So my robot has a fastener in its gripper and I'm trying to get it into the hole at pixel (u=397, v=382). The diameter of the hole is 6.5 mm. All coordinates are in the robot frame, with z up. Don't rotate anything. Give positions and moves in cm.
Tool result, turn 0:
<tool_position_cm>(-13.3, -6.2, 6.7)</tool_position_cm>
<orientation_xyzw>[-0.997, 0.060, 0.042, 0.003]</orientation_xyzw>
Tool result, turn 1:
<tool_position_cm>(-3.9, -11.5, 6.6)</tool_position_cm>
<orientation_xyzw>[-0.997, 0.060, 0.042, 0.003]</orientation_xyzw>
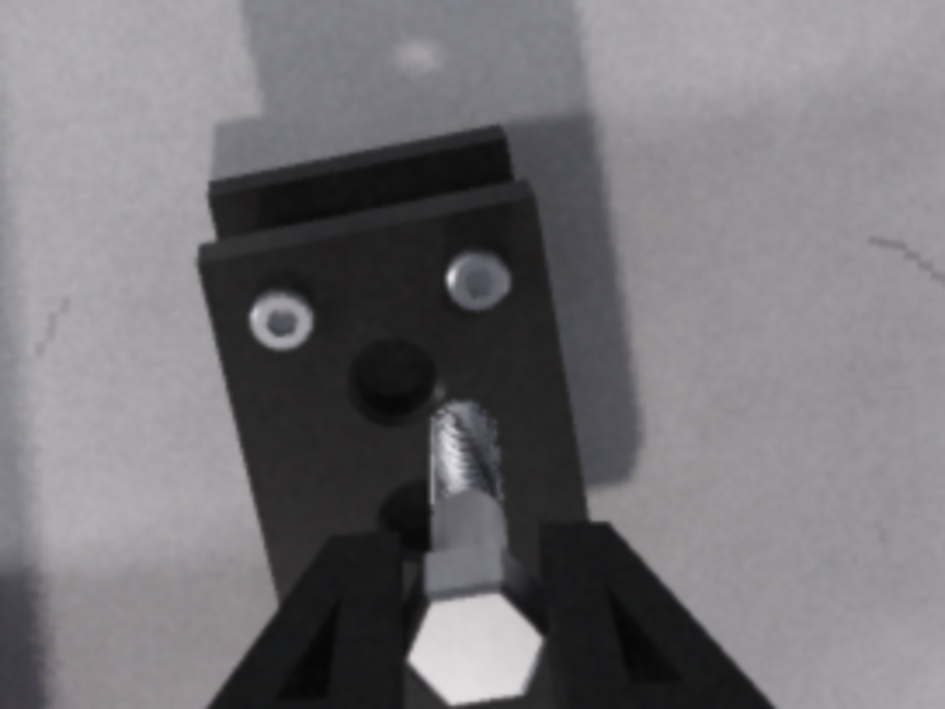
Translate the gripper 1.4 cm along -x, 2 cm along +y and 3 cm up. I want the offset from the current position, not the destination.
(-1.4, 2.0, 3.0)
